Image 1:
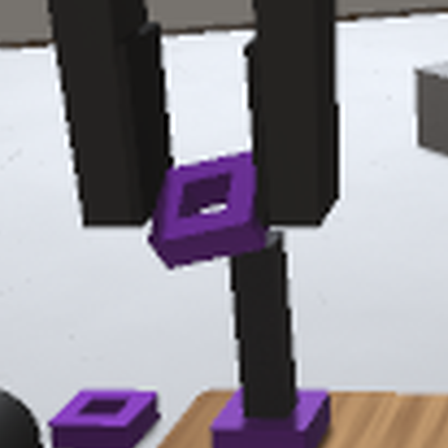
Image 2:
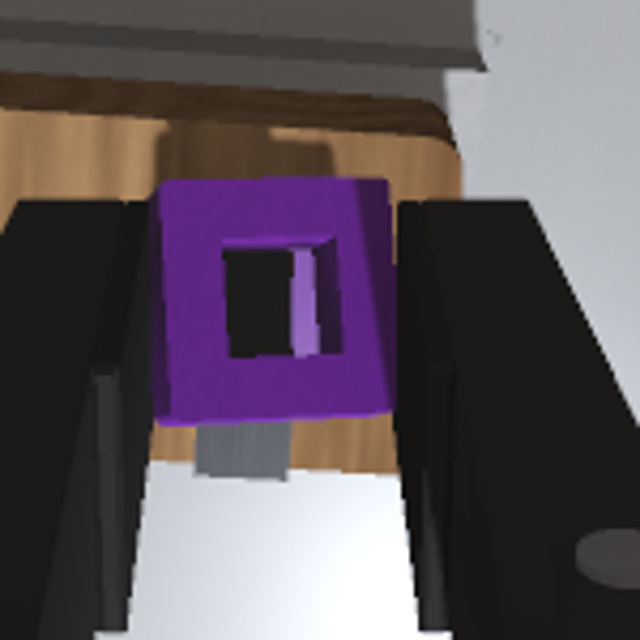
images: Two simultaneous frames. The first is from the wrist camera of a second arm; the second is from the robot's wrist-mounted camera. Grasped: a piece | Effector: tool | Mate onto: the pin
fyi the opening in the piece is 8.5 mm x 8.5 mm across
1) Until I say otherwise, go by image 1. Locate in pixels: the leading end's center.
[223, 222]

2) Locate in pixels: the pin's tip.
[256, 237]

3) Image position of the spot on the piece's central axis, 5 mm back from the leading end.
[209, 201]

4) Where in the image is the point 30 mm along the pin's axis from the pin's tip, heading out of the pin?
[241, 70]

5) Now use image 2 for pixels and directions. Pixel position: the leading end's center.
[260, 306]

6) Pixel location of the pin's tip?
[243, 435]

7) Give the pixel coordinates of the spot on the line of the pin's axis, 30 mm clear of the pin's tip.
[237, 626]

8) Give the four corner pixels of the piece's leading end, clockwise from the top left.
[141, 195], [362, 191], [378, 416], [153, 427]

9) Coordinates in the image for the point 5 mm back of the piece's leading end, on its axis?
[277, 299]

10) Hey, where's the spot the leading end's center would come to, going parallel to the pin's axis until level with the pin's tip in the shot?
[261, 271]

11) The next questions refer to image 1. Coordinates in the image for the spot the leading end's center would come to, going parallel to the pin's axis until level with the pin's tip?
[227, 265]

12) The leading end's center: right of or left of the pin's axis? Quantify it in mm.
5.1 mm left

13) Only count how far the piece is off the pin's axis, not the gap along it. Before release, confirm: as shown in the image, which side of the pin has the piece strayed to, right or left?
Left

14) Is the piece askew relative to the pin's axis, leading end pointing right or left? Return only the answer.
Right

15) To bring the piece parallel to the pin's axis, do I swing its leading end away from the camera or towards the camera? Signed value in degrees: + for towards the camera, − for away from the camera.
+23.1

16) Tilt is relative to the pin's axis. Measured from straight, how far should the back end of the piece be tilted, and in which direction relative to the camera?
23.1°, away from the camera

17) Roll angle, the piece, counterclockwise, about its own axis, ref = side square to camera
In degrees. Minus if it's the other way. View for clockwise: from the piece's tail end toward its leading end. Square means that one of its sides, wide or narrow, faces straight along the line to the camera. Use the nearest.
-29.3

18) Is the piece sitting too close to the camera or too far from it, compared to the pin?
Too close

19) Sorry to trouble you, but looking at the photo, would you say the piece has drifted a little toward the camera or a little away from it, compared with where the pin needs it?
toward

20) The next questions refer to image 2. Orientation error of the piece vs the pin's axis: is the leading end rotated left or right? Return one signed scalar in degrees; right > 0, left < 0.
-13.7

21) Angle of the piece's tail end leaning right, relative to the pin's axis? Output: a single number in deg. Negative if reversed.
+13.7
